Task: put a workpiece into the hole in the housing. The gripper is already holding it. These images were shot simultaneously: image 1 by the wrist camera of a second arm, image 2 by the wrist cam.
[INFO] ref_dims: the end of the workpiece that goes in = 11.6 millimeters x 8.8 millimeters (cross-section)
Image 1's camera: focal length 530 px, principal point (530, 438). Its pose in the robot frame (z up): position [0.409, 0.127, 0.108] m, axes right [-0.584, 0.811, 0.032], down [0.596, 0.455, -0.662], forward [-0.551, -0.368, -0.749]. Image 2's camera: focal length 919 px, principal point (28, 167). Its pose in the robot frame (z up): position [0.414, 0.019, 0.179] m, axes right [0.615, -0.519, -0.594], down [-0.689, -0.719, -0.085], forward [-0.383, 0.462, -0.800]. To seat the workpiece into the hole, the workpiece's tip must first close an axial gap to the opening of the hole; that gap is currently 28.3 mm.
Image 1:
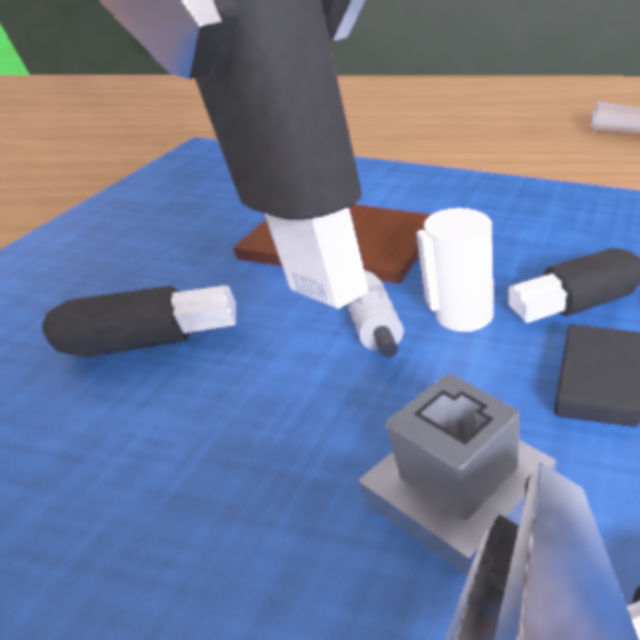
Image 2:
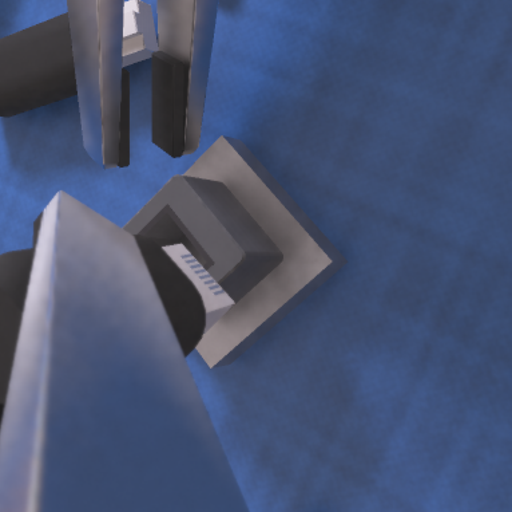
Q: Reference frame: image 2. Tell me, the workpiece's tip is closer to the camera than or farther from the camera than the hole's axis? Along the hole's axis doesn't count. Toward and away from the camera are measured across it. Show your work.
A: Image 2: tip at (194, 287), hole at (173, 249)
Image 1: tip at (329, 291), hole at (453, 416)
Let g be the gap along the axis, d the offset away from image 2's camera, and s the offset downward in image 2
s ≈ 6.2 mm
In image 2 it looks -3.1 mm out along the axis: 0.46 g + 0.89 d - 0.03 s = -3.1
In image 1 it looks 23.1 mm out along the axis: 0.7 g + 0.05 d + 0.72 s = 23.1
Solving: g = 27.9 mm, d = -17.7 mm
=> closer

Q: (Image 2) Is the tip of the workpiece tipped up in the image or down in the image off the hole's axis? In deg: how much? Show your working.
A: Tip at (194, 287)
30 mm back along its center line: (86, 317)
If it were straight, that would be at (82, 292)
The difference has a component of 24.7 px down in the image
At about 8.45 px/mm, that's 24.7 / 8.45 = 2.9 mm
Its back end leans asin(2.9 / 30) = 6° that way, so its tip points up in the image
=> up, 6 degrees

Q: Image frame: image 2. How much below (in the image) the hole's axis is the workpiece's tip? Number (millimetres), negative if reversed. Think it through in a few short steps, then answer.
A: Tip at (194, 287), hole at (173, 249)
Gap along the axis ≈ 28.3 mm
Pushed straight in, it lands at (268, 284)
Its miss has a component of 35.1 px down in the image
Scale that way ≈ 5.7 px/mm
Offset = 35.1 / 5.7 = 6.2 mm
=> 6.2

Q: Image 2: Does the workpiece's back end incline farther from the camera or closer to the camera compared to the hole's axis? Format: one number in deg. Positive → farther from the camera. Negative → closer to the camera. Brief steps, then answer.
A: If it were straight, the workpiece would be seen about 26° from end-on
It's seen about 26° from end-on
Its back end leans 26 - 26 = 0°
=> 0

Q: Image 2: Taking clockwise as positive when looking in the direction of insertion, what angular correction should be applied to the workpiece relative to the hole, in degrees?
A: 2°

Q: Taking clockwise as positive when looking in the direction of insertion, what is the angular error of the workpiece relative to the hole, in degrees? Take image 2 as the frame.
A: -2°

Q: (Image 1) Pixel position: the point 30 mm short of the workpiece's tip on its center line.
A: (267, 80)

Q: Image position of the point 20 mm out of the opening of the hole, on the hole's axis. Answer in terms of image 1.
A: (445, 339)

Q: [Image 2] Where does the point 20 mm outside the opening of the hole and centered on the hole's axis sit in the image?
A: (117, 248)

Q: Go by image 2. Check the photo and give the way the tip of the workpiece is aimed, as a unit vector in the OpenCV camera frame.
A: [0.58, -0.01, 0.82]

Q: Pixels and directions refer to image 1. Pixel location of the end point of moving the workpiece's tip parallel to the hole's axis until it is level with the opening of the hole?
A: (363, 409)
